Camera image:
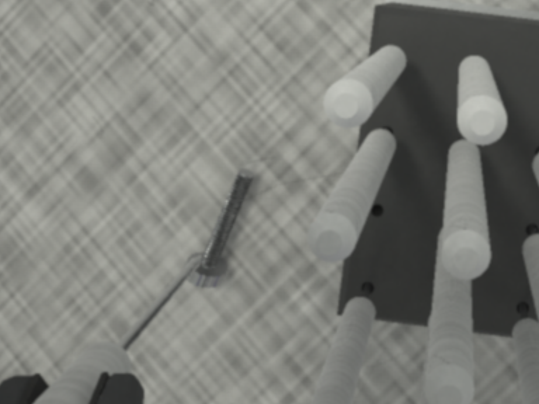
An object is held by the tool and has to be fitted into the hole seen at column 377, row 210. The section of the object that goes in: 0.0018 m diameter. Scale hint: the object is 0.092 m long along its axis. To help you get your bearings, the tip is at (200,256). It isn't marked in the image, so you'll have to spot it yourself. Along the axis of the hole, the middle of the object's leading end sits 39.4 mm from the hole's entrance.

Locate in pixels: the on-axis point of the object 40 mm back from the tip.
(84,391)
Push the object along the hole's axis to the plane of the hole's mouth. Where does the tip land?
(265,189)
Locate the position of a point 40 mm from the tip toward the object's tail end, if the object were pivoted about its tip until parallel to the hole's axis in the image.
(67,392)
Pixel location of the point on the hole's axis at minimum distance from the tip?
(348,284)
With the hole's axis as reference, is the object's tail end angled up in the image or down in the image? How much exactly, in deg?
0°
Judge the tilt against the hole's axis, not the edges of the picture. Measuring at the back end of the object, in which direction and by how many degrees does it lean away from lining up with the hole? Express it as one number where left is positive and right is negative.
-3°
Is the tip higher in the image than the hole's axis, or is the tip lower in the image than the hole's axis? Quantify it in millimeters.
higher, 5 mm
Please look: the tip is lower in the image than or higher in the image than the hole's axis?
higher
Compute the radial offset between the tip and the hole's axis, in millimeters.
29 mm
